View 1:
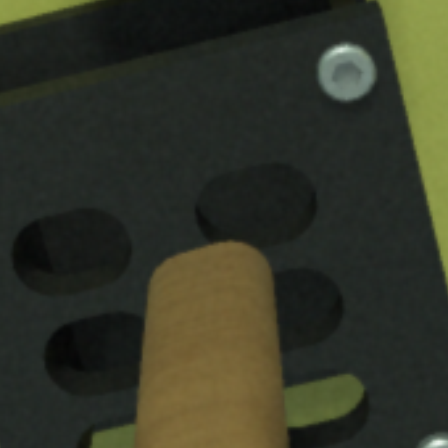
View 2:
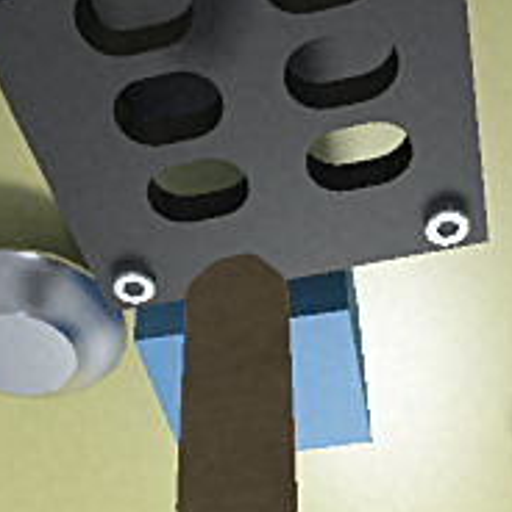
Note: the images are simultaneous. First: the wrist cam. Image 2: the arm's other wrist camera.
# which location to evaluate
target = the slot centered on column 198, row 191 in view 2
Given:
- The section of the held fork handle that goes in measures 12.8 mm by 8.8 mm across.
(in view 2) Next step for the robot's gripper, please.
Twist the held fork handle 3° clockwise, as seen from its back end. Shift the held fork handle 5 mm to the left and 1 mm further from the camera. Then slide it straight in.
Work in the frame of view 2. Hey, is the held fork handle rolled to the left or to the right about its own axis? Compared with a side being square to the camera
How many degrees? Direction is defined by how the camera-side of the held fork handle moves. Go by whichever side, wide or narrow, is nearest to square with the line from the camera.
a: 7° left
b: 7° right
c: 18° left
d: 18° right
c
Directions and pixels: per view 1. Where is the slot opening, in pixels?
[256, 208]
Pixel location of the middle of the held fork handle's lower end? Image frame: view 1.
[210, 271]
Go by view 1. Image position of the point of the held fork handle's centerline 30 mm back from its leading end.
[210, 419]
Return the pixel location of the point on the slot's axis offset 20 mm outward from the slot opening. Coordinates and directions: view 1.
[261, 282]
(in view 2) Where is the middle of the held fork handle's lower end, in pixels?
[236, 271]
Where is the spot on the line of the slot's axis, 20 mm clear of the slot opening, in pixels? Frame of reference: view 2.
[194, 296]
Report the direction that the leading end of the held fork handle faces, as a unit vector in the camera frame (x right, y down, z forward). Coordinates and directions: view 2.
[0.00, -0.79, 0.62]
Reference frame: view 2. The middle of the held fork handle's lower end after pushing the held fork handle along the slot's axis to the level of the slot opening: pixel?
[236, 188]
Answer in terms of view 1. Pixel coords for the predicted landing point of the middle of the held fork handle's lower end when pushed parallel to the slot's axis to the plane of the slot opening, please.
[210, 212]
